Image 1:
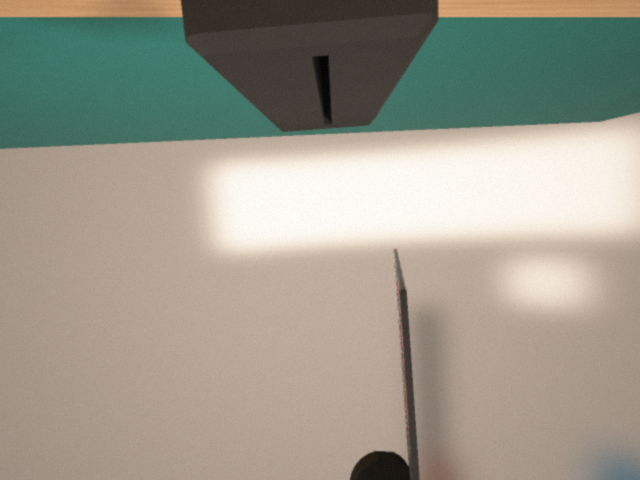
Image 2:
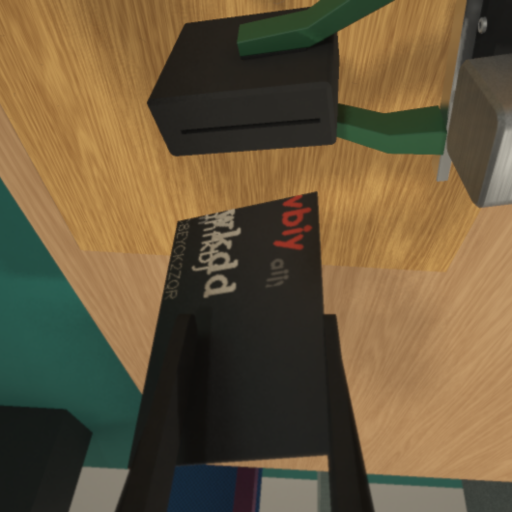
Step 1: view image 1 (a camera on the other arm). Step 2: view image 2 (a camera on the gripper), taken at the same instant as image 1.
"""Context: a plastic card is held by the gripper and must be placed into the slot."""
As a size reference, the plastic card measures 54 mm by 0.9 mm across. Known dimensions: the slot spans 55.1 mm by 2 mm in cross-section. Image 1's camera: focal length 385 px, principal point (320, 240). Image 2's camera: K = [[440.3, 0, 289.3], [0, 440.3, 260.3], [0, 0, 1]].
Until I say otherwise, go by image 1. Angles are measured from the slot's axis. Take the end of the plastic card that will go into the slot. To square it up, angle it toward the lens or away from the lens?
Toward the lens
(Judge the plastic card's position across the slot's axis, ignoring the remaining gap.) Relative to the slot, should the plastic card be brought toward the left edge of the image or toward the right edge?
It should be brought toward the left edge.
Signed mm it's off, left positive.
-12.1 mm
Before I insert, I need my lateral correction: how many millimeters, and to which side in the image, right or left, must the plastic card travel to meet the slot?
12.1 mm, left
